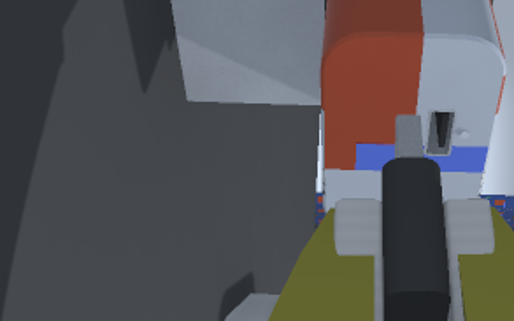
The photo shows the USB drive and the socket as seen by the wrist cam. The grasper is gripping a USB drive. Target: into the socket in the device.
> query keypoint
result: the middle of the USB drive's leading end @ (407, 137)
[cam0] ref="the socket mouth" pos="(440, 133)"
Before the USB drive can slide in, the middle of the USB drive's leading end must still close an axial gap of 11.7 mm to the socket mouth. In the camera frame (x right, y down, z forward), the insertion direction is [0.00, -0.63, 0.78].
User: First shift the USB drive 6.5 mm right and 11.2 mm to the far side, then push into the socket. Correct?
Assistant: No. Swing the USB drive's rear end 2° to the near side, pivoting on its tip. Twist it 2° clockwise, as seen from its rear end. Then make that move, and push it straight in.
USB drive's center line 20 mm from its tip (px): (411, 223)
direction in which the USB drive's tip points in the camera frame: [0.00, -0.66, 0.75]
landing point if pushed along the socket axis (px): (405, 95)
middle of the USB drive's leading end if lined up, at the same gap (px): (444, 174)
